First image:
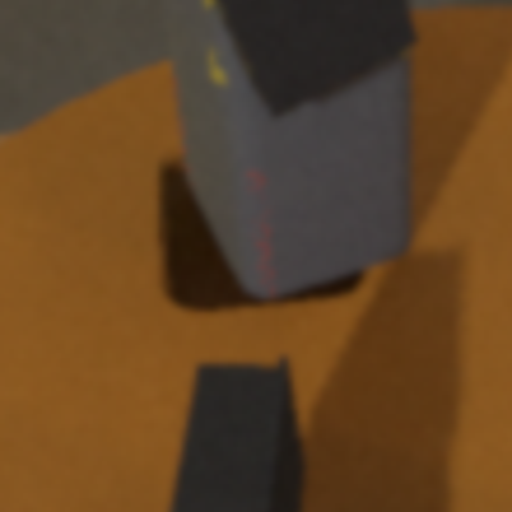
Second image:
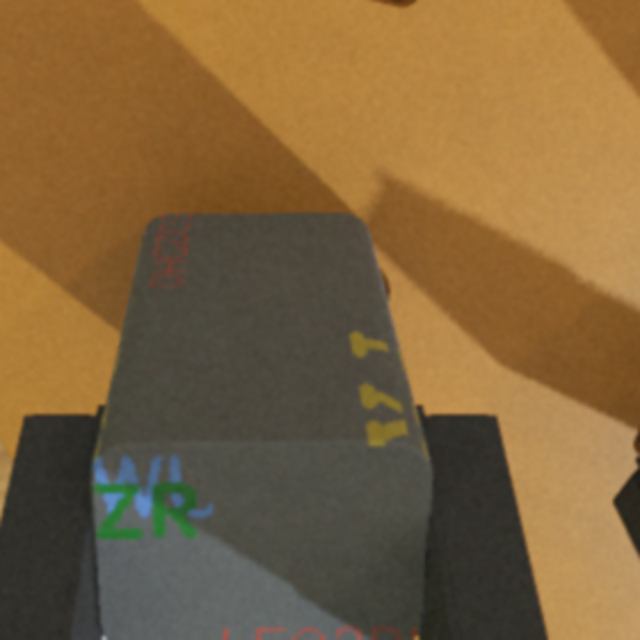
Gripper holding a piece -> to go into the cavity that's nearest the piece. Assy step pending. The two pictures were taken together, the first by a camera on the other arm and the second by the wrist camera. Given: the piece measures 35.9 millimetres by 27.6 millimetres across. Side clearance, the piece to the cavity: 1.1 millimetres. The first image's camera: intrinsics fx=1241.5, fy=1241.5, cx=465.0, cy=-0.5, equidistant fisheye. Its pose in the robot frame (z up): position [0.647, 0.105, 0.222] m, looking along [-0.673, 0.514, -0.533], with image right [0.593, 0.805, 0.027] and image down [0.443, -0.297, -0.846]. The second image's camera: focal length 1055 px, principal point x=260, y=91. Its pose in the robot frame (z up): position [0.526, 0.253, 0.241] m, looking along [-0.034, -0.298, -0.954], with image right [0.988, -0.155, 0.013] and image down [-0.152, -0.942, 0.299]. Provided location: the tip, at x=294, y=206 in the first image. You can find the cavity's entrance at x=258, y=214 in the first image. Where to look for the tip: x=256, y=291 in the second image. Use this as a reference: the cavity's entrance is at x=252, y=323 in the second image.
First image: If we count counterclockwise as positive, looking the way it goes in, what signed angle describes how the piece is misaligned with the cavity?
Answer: 15°

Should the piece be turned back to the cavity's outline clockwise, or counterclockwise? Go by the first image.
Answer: clockwise

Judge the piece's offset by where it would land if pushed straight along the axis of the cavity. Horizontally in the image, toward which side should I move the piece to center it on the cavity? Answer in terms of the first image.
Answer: The left.

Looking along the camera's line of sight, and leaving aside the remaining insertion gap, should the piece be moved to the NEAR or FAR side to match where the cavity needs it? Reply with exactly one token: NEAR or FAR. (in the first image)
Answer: NEAR

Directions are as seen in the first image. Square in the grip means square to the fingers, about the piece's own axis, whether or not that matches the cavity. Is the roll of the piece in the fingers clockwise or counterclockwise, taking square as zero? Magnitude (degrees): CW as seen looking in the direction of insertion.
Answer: 0°

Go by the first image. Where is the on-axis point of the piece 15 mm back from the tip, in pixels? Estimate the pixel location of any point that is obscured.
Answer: x=288, y=132

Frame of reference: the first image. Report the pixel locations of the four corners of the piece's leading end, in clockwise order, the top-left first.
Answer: x=179, y=163, x=331, y=121, x=421, y=251, x=251, y=306

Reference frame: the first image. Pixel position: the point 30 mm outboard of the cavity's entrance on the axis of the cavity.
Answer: x=244, y=59

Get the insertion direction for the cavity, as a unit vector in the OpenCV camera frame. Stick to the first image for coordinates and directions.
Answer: [-0.03, 0.85, 0.53]

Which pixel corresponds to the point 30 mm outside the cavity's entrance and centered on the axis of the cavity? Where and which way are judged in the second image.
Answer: x=253, y=437

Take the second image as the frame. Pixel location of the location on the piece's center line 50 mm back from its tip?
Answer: x=260, y=501

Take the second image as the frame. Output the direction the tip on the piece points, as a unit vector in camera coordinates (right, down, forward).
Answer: [-0.01, -0.30, 0.95]

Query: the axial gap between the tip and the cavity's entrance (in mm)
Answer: 0.1 mm

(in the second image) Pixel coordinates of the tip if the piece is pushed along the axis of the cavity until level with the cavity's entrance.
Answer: x=256, y=291

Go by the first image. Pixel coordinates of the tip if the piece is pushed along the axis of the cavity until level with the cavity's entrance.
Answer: x=294, y=207
